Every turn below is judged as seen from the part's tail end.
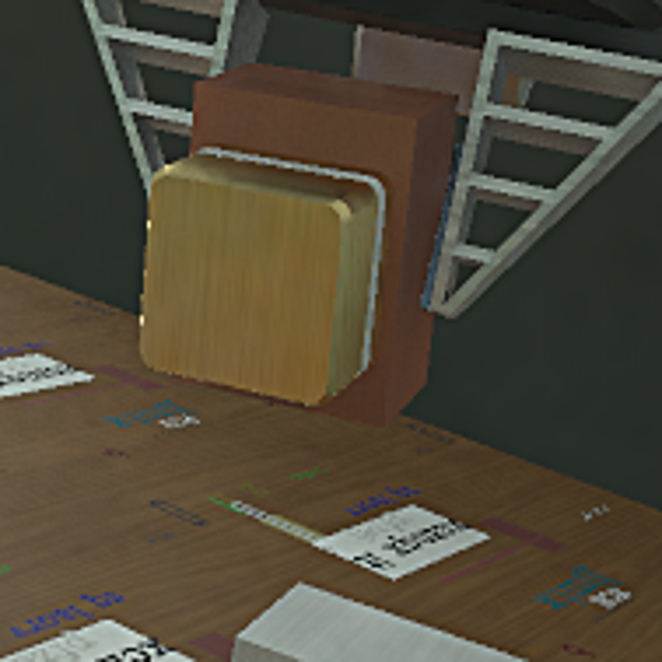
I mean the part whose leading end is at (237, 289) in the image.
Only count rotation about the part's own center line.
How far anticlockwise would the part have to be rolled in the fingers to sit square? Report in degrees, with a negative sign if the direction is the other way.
+4
